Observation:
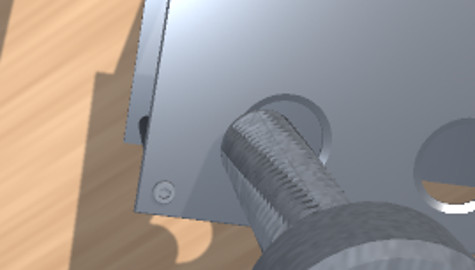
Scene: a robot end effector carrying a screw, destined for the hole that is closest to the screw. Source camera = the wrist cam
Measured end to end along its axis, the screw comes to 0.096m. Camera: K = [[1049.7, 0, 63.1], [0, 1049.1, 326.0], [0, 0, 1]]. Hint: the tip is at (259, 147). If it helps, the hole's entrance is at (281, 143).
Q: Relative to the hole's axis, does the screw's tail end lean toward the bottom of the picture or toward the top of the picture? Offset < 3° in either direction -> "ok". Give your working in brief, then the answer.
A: Tip at (259, 147)
50 mm back along its center line: (308, 232)
If it were straight, that would be at (309, 232)
The difference has a component of 0.1 px toward the top of the picture
At about 6.12 px/mm, that's 0.1 / 6.12 = 0.0 mm
Its tail end leans asin(0.0 / 50) = 0° that way
Final answer: ok
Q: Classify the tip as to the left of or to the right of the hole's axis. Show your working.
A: Tip at (259, 147), hole at (281, 143)
Gap along the axis ≈ 7.0 mm
Pushed straight in, it lands at (254, 138)
Its miss has a component of 27.8 px to the left
Scale that way ≈ 4.9 px/mm
Offset = 27.8 / 4.9 = 5.7 mm
Final answer: left
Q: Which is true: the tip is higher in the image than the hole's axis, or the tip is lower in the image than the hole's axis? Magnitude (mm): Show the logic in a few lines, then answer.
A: Tip at (259, 147), hole at (281, 143)
Gap along the axis ≈ 7.0 mm
Pushed straight in, it lands at (254, 138)
Its miss has a component of 5.1 px toward the top of the picture
Scale that way ≈ 4.81 px/mm
Offset = 5.1 / 4.81 = 1.1 mm
Final answer: higher, 1.1 mm
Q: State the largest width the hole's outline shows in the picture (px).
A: 87 px
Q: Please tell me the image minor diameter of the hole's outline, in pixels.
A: 79 px
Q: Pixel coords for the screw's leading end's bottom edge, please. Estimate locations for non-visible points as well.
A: (256, 182)
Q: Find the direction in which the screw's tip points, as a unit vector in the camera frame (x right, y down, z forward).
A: [0.02, -0.42, 0.91]
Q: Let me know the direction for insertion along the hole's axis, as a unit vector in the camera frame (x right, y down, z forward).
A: [0.01, -0.42, 0.91]
